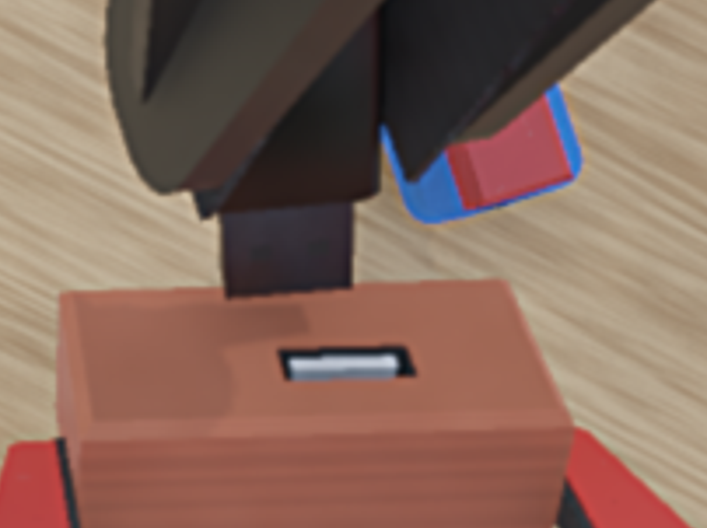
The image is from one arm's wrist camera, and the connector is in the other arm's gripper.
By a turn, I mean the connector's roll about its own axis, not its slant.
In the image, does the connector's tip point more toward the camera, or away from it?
away

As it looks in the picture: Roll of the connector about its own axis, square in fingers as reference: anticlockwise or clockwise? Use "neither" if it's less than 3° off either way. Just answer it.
clockwise
